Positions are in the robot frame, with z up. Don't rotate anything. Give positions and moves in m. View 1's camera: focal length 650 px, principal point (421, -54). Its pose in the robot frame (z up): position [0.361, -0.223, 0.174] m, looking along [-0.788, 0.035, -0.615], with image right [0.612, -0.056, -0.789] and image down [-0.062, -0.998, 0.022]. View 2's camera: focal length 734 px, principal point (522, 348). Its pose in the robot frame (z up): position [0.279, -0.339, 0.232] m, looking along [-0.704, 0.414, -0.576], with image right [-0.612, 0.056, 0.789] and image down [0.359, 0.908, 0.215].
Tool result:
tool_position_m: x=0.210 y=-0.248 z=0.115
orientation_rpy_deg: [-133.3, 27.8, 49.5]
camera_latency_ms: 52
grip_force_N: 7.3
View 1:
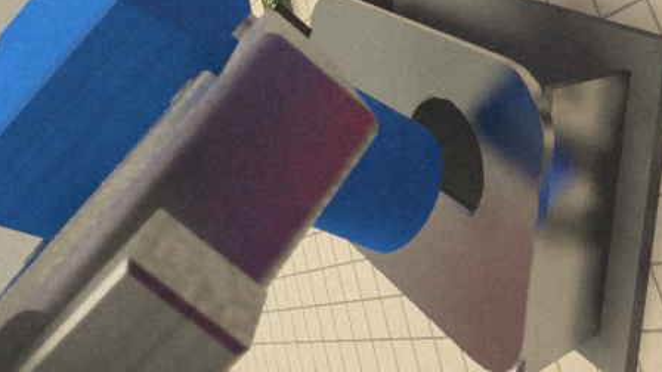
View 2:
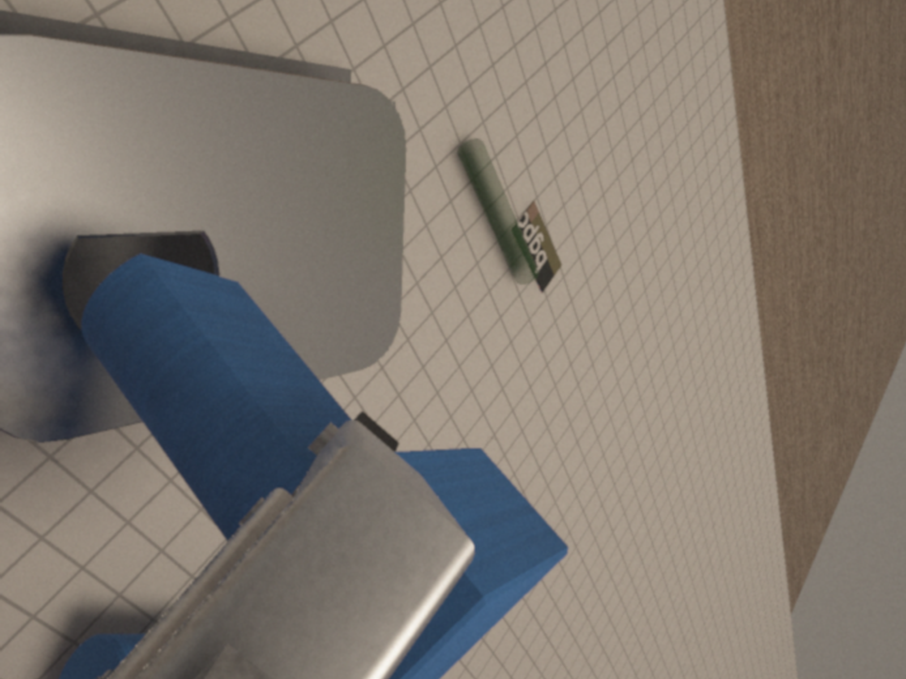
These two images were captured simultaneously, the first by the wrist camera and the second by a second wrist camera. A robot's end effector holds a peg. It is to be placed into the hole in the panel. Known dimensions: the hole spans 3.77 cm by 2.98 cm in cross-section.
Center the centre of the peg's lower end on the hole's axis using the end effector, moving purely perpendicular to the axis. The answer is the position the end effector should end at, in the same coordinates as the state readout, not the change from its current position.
x=0.203 y=-0.247 z=0.115

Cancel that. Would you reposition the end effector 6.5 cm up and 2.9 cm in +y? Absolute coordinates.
x=0.210 y=-0.219 z=0.180
